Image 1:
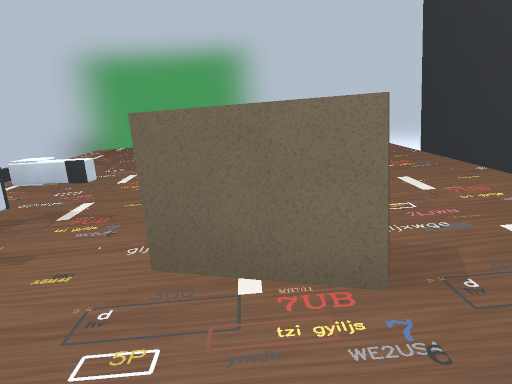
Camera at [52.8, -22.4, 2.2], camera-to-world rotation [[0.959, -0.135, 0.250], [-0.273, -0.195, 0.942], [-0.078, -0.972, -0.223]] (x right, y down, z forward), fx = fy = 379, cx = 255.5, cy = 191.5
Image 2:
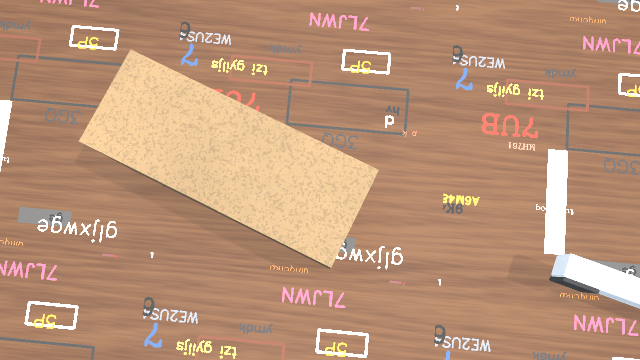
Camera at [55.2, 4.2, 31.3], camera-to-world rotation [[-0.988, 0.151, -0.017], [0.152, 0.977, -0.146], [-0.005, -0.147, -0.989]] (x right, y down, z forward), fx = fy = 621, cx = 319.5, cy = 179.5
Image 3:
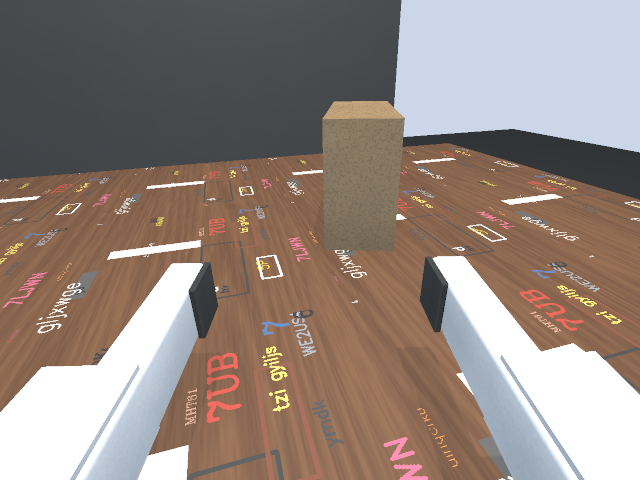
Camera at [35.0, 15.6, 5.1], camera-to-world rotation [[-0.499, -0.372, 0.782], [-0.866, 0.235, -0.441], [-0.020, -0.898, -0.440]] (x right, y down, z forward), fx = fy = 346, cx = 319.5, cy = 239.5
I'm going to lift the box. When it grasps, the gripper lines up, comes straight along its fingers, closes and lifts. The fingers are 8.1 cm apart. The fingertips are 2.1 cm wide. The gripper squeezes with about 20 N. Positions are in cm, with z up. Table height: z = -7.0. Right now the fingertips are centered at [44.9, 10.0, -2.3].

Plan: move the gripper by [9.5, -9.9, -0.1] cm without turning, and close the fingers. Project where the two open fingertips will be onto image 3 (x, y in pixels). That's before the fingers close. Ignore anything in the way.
[315, 184] and [426, 182]

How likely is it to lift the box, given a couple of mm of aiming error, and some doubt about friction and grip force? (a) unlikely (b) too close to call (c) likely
c
